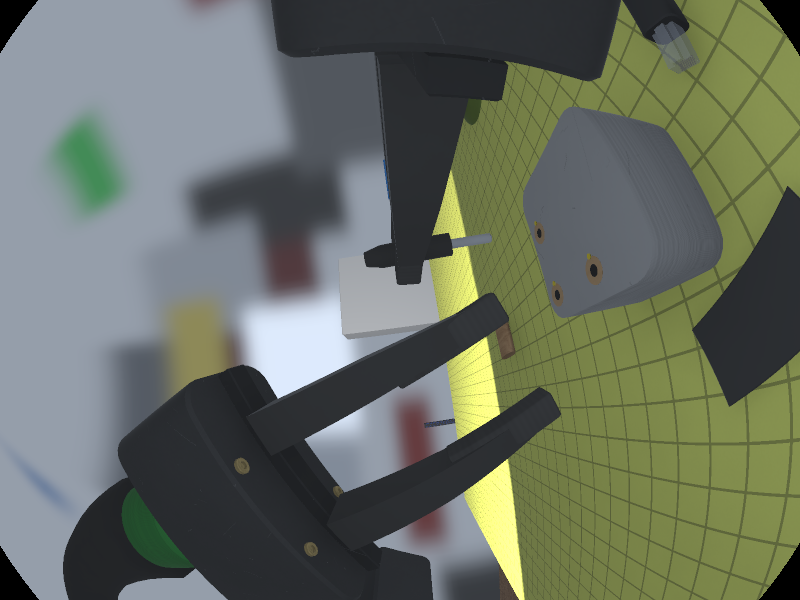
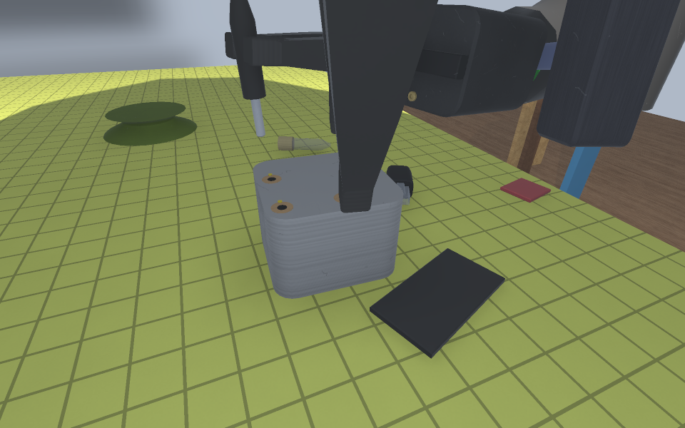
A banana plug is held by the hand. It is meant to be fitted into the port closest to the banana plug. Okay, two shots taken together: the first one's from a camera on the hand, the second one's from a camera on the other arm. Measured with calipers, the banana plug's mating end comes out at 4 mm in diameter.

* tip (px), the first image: (491, 237)
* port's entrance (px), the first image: (539, 233)
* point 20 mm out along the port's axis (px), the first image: (497, 236)
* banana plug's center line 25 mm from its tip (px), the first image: (433, 247)
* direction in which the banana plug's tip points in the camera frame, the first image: [0.98, -0.18, -0.05]
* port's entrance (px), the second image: (271, 179)
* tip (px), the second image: (261, 135)
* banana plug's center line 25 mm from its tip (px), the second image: (251, 79)
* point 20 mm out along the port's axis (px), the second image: (267, 140)
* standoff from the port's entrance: 22.0 mm
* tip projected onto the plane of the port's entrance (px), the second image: (266, 178)
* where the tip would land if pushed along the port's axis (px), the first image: (536, 233)
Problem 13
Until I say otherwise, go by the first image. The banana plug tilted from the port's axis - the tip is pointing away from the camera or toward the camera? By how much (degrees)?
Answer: 2° toward
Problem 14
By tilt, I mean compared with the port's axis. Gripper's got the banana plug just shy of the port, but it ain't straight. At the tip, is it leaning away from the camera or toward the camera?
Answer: Toward
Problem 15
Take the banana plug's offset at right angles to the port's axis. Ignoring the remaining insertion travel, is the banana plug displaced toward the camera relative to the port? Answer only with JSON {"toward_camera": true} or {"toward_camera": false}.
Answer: {"toward_camera": false}
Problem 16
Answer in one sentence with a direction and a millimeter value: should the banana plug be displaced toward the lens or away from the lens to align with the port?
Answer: It should be displaced 2.8 mm toward the lens.
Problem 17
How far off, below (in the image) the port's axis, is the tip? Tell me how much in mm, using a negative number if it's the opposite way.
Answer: 0.1
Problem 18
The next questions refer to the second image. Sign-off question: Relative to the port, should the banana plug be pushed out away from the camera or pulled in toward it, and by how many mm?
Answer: In toward the camera, 0.9 mm
